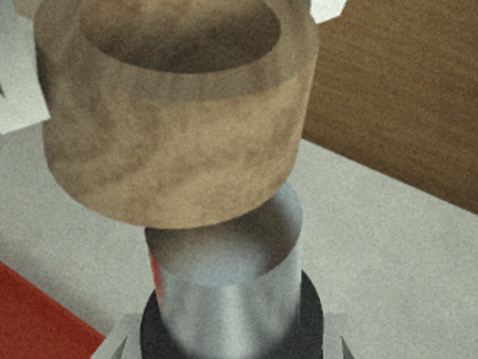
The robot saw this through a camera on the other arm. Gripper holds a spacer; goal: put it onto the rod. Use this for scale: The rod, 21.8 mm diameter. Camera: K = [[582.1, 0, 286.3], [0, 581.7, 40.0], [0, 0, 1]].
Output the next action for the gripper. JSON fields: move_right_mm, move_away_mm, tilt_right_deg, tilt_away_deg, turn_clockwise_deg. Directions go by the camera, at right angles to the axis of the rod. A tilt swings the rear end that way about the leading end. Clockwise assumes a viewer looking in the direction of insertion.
{"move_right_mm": 5.2, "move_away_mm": -4.6, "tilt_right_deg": -8, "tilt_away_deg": -1, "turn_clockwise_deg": 0}
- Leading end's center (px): [176, 133]
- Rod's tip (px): [224, 216]
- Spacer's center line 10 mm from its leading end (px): [180, 71]
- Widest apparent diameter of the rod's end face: 159 px
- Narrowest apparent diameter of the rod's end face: 125 px
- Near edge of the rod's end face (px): [234, 285]
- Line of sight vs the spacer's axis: 50 deg
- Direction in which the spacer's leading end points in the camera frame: [-0.14, 0.86, 0.50]
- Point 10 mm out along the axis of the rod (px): [220, 164]
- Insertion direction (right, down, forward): [0.00, 0.84, 0.55]
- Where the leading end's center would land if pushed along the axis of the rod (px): [184, 196]
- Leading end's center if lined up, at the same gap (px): [219, 152]
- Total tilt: 8 deg
